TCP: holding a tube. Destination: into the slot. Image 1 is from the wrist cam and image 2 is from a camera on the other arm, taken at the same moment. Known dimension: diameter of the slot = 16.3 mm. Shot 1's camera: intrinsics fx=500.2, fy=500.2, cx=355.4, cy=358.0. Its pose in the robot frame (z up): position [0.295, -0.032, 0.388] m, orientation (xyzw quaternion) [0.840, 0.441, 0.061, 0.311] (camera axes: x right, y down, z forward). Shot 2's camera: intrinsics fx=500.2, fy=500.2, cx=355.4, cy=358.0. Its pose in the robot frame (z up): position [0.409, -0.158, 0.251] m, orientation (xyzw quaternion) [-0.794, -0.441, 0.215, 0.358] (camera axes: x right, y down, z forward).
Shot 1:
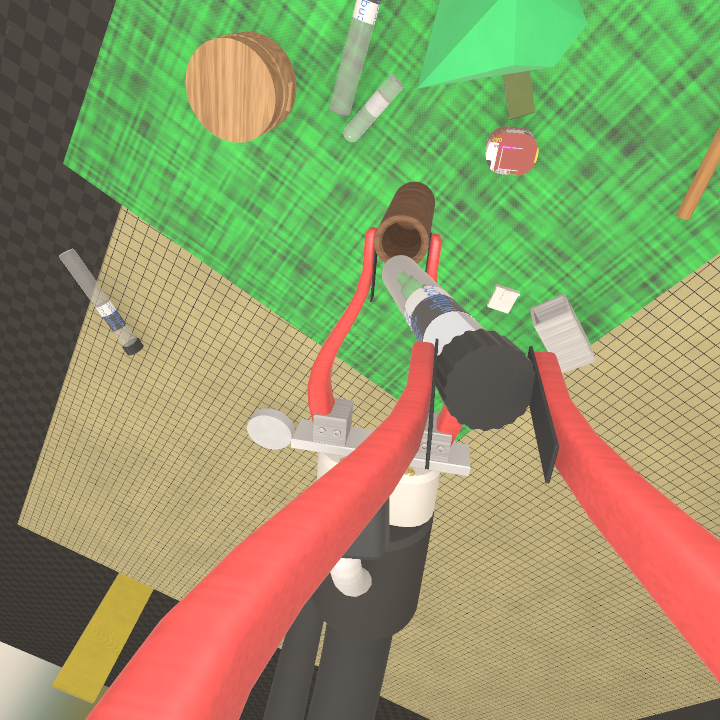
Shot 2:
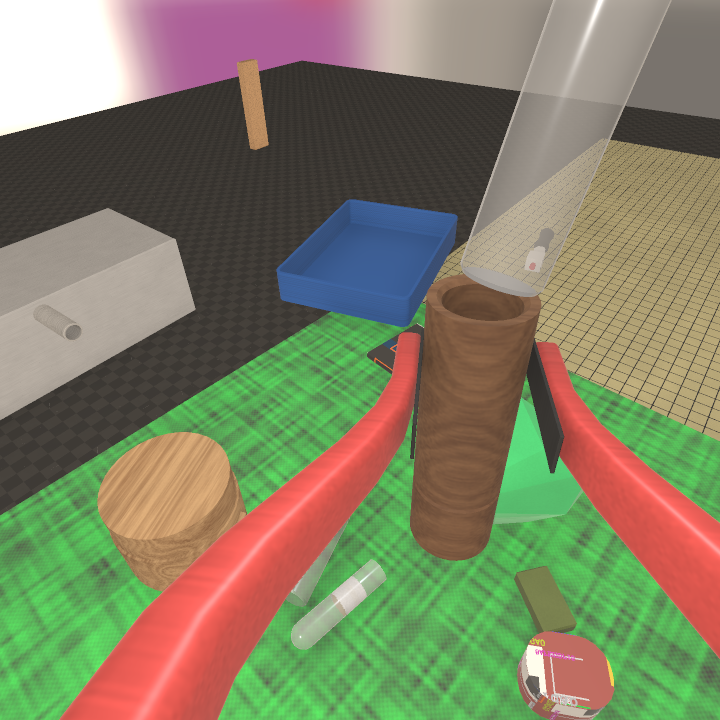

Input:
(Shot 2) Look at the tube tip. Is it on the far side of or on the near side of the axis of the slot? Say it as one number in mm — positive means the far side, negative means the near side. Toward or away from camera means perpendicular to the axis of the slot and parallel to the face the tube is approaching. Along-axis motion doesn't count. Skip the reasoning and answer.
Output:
-9.6

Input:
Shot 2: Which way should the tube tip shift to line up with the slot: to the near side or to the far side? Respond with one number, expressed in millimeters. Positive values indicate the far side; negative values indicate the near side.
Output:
+9.6

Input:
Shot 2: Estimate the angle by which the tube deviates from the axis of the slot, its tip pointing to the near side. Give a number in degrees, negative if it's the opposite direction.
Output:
+11

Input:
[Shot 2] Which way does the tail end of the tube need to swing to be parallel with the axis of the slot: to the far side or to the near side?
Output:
Near side

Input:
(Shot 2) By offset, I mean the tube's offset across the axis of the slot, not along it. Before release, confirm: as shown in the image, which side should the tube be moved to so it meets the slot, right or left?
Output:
Left

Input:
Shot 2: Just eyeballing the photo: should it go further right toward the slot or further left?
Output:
It should go further left.
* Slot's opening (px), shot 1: (401, 242)
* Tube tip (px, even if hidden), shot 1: (399, 273)
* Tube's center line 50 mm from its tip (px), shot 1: (424, 305)
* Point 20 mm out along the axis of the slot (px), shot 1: (396, 258)
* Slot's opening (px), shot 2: (482, 297)
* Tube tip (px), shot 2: (499, 281)
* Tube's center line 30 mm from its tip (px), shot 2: (574, 91)
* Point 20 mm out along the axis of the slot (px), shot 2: (497, 197)
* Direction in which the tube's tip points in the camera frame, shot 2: [-0.24, 0.86, 0.44]
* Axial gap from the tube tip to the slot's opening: 8.4 mm
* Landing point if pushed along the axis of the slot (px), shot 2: (492, 323)
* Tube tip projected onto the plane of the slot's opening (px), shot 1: (401, 266)

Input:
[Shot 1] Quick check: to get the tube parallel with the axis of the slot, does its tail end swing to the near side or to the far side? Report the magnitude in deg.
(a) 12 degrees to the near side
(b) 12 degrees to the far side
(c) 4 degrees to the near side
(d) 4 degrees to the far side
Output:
b

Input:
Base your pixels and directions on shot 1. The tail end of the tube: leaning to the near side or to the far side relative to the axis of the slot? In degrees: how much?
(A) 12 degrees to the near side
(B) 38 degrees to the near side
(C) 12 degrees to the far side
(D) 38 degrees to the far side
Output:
A
